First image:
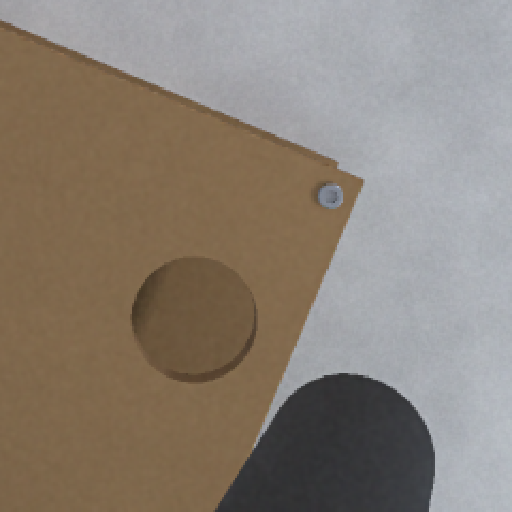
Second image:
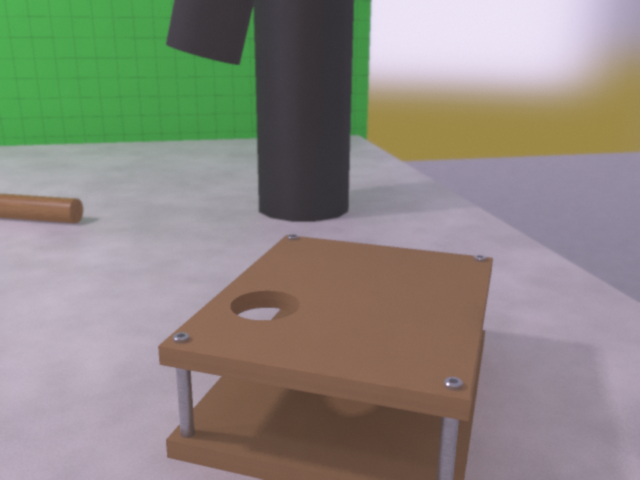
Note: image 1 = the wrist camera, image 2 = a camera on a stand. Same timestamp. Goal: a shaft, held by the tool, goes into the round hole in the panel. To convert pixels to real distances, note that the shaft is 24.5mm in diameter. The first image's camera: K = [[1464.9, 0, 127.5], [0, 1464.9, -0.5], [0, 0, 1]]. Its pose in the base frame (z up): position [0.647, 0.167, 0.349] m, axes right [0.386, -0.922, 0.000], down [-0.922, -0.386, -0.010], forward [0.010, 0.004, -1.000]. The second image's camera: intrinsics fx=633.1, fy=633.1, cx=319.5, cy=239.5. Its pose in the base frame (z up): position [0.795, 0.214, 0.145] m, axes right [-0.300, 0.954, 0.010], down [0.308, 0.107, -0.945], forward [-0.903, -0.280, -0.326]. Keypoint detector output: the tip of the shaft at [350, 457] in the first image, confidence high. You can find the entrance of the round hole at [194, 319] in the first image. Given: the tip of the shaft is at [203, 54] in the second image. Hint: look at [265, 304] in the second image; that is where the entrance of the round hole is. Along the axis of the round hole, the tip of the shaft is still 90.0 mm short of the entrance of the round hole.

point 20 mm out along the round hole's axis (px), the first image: [199, 341]
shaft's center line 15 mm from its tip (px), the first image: [337, 489]
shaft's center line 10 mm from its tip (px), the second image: [209, 23]
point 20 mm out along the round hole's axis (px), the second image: [264, 254]
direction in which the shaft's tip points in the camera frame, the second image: [-0.27, 0.92, 0.30]
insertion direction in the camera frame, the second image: [-0.01, 0.95, 0.33]
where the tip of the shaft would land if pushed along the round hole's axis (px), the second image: [215, 304]
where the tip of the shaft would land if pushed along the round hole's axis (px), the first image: [284, 326]

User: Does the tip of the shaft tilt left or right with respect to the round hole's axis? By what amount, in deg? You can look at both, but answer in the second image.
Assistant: 15.0 deg left

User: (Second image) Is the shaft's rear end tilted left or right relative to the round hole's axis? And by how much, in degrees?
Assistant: 15.0 deg right

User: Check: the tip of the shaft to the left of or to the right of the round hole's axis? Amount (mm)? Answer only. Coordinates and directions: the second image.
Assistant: 18.5 mm left

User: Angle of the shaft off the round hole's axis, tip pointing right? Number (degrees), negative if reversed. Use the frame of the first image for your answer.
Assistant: 15.0

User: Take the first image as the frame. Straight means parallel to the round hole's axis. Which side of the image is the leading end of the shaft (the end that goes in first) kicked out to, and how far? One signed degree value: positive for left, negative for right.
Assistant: -15.0°
